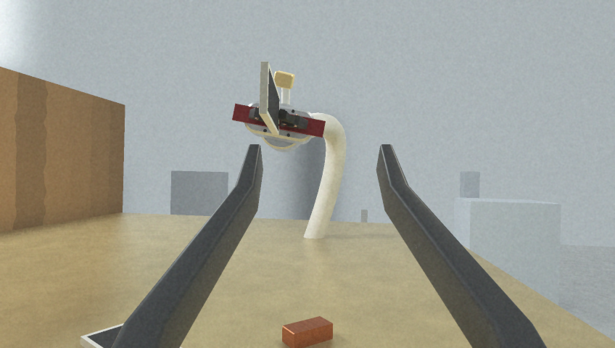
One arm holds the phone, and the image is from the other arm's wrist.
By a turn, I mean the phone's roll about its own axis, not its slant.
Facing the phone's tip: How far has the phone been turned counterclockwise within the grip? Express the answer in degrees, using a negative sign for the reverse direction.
9.5
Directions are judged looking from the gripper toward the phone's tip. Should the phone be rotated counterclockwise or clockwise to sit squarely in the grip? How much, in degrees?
Counterclockwise, 9.5°
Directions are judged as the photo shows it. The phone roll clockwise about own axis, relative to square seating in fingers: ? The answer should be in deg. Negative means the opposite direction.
-9.5
